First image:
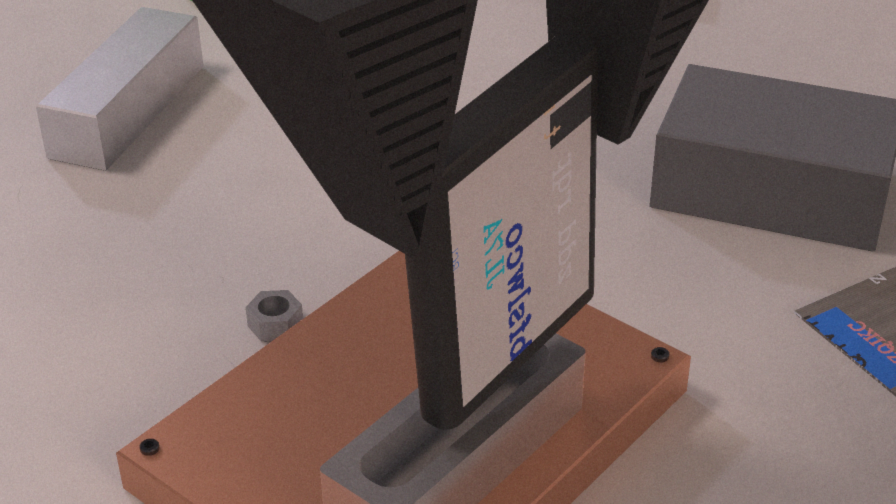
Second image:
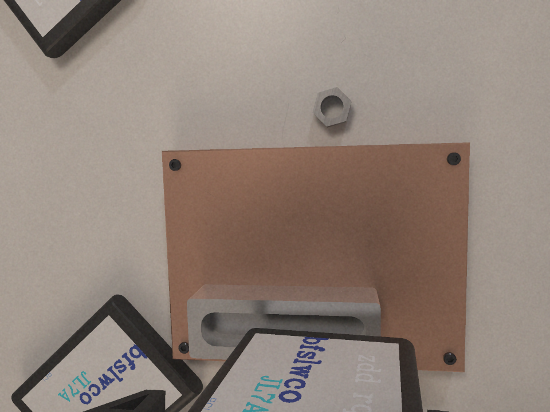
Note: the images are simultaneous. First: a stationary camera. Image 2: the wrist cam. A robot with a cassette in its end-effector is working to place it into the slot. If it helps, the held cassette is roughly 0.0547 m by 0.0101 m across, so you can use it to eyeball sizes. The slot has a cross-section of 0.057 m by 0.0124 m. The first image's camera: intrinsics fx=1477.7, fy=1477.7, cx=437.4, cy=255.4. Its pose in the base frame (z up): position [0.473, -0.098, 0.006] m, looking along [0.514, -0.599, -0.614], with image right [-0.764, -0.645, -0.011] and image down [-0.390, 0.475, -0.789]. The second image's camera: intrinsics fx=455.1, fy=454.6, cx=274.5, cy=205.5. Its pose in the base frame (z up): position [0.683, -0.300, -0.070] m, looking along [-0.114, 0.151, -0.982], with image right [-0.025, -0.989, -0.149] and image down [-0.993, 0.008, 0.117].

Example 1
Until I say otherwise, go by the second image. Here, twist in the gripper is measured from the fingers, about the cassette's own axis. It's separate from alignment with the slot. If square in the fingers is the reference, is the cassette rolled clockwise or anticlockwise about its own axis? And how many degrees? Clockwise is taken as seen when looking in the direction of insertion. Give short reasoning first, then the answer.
Across its leading end, its midline runs from (248, 340) to (412, 353)
Square in the fingers, that would run from (248, 335) to (412, 358)
So it's rolled about 4° anticlockwise
=> 4 degrees anticlockwise
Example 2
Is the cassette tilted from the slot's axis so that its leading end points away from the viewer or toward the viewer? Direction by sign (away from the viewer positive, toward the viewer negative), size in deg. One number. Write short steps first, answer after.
If it were straight, the cassette would be seen about 24° from end-on
It's seen about 26° from end-on
Its rear end leans 26 - 24 = 2° away from the viewer, so its leading end points toward the viewer
=> -2
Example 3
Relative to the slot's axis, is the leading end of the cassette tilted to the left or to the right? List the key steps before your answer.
Leading end at (326, 346)
30 mm back along its center line: (311, 396)
If it were straight, that would be at (322, 395)
The difference has a component of 10.1 px to the left
At about 3.9 px/mm, that's 10.1 / 3.9 = 2.6 mm
Its rear end leans asin(2.6 / 30) = 5° that way, so its leading end points to the right
=> Right
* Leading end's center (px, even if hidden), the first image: (510, 351)
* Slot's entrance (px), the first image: (458, 407)
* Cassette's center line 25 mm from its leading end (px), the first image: (507, 269)
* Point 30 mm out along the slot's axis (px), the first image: (458, 301)
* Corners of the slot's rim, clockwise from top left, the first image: (349, 466), (516, 329), (559, 352), (393, 494)
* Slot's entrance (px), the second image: (281, 331)
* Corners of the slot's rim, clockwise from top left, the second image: (200, 312), (365, 316), (365, 352), (202, 345)
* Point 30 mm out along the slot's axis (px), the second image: (266, 373)
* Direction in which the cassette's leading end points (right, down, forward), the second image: [0.24, -0.13, 0.96]
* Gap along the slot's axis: 6.5 mm
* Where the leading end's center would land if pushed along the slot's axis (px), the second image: (327, 338)
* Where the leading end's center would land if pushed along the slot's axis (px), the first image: (509, 373)
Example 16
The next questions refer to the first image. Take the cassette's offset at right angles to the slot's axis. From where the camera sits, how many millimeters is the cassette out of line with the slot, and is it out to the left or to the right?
11.3 mm, to the right
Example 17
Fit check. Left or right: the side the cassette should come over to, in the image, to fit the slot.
Left
